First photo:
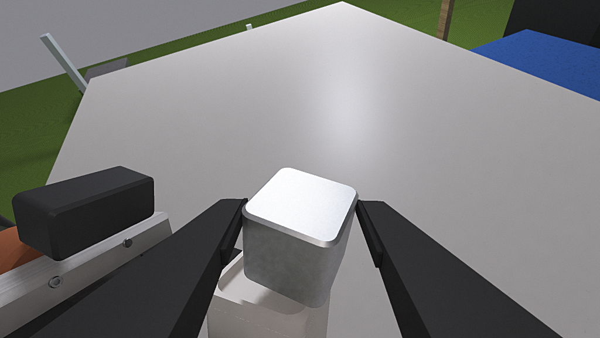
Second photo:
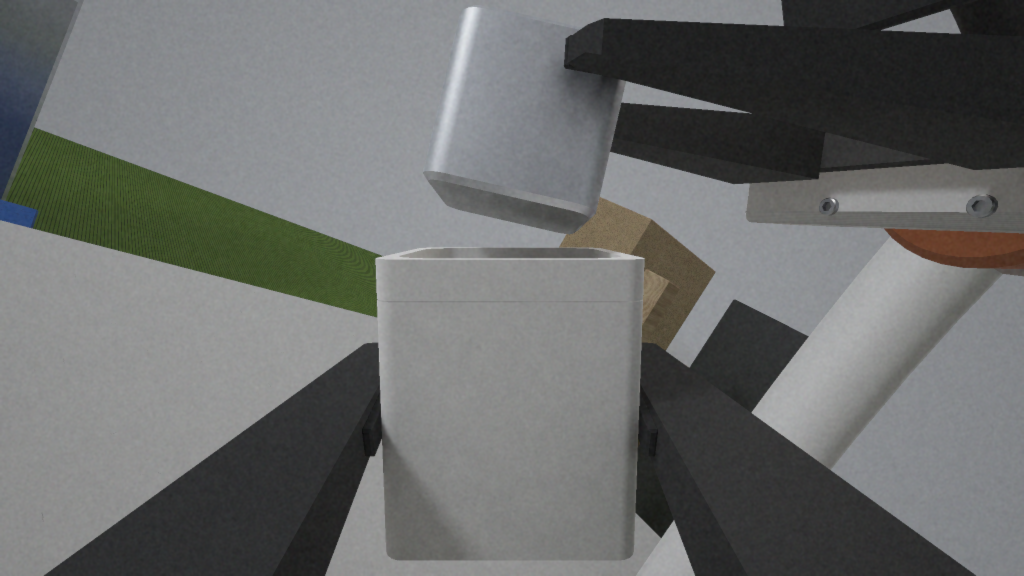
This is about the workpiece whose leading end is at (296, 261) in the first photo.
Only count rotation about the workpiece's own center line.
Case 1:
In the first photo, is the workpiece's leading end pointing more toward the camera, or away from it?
Away

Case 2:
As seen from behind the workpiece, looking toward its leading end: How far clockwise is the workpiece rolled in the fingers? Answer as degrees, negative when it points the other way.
23
